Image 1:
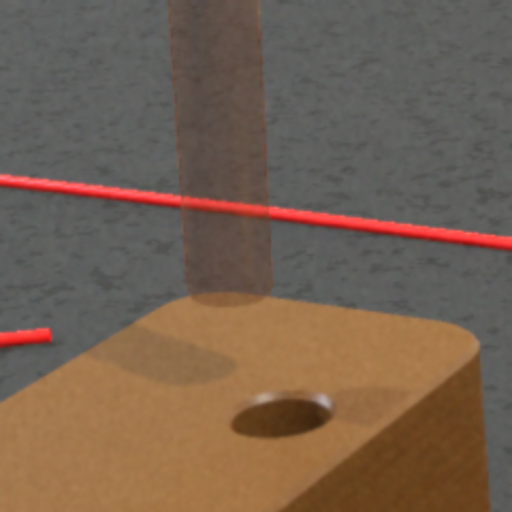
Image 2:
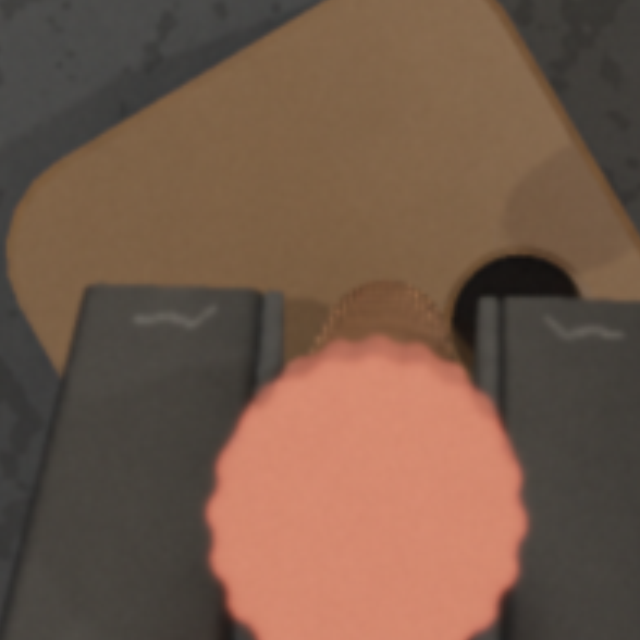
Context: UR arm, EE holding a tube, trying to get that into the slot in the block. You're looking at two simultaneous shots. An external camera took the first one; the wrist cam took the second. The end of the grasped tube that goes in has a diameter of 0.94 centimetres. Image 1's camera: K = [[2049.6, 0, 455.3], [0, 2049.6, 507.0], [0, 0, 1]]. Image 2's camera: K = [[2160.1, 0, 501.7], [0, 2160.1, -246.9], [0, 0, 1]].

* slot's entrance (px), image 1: (280,413)
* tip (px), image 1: (230,294)
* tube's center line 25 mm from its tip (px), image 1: (217,67)
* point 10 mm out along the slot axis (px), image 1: (270,328)
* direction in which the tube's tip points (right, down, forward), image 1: [0.01, 0.91, 0.42]
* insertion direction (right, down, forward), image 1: [0.07, 0.89, 0.45]
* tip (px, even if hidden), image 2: (384,344)
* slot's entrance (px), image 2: (520,325)
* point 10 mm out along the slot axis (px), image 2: (528,345)
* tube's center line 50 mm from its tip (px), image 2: (376,425)
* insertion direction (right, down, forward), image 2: [-0.05, 0.11, 0.99]
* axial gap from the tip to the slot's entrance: 0.0105 m
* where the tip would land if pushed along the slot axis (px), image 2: (385,323)
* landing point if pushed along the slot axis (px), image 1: (241,382)
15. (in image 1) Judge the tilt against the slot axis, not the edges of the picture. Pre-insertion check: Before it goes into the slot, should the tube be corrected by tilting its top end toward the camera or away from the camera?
Its top end should be tilted 2° toward the camera.
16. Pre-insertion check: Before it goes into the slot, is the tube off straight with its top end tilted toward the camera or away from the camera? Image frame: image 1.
Its top end is tilted 2° away from the camera.
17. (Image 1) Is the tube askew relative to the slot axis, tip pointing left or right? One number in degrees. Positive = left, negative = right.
4
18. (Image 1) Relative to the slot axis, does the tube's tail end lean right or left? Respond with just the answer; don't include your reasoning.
right
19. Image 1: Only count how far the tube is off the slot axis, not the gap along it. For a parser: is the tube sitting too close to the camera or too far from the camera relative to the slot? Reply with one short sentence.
It is too far from the camera.
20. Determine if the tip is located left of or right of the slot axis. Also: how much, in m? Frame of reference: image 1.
left, 0.0039 m
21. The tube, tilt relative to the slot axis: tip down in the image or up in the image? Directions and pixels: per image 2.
down
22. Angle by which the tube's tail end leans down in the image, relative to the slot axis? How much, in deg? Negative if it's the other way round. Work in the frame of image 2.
-4
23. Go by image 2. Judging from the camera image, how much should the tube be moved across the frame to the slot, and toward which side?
10.6 mm toward the right
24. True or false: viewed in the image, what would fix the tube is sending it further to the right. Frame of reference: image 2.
True
